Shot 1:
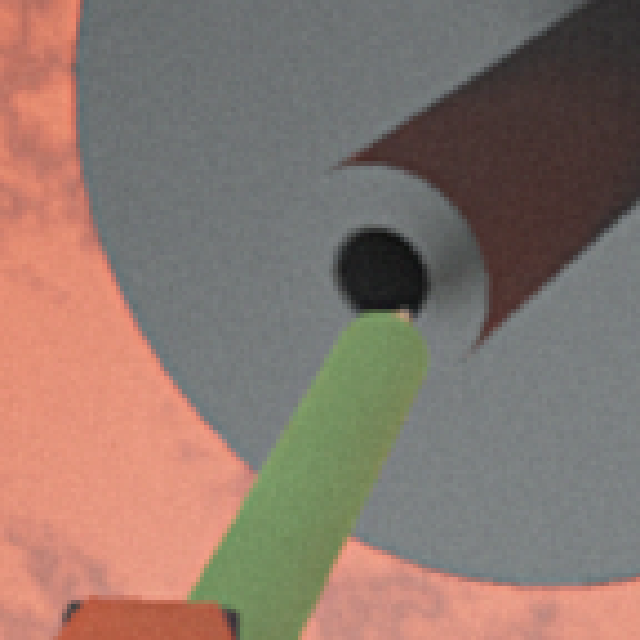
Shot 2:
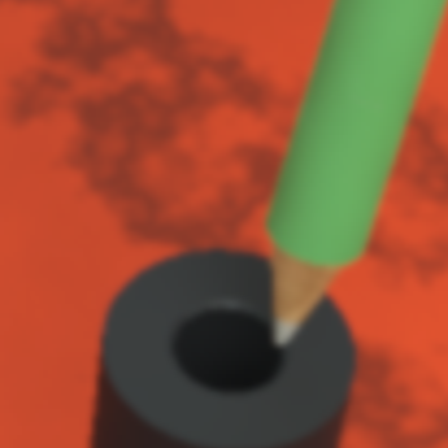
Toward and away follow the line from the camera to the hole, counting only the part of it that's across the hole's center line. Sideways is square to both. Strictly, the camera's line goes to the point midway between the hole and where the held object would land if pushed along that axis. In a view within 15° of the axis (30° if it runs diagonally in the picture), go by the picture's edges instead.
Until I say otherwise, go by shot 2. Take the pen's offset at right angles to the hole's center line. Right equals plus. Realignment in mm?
-4.5 mm

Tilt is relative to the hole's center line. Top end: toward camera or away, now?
away

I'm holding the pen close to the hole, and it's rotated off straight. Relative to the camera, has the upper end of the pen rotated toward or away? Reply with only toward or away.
away

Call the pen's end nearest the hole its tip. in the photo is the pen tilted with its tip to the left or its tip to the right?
left

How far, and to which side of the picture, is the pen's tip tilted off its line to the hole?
6.3° to the left

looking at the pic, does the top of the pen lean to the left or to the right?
right
